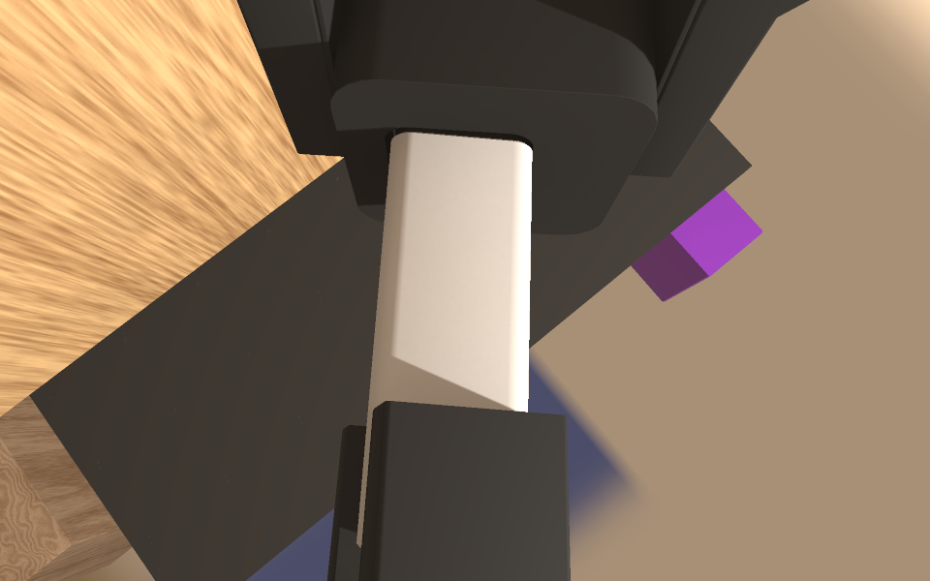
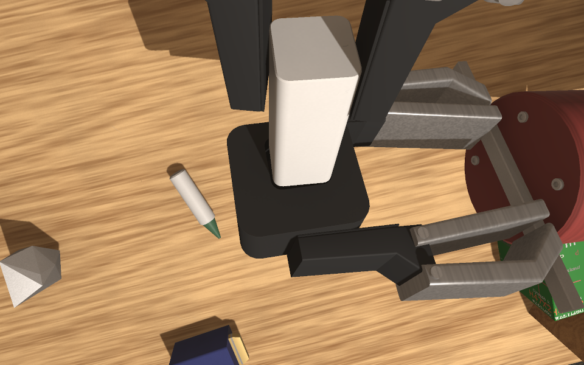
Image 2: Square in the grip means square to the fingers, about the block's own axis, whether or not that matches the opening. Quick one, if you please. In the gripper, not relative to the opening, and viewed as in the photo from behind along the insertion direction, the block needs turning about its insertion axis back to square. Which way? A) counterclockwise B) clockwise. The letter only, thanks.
B

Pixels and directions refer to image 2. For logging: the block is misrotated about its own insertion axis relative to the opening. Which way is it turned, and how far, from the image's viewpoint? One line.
clockwise 3.2 degrees

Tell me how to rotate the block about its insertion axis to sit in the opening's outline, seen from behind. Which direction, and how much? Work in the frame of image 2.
Counterclockwise, 3.2 degrees
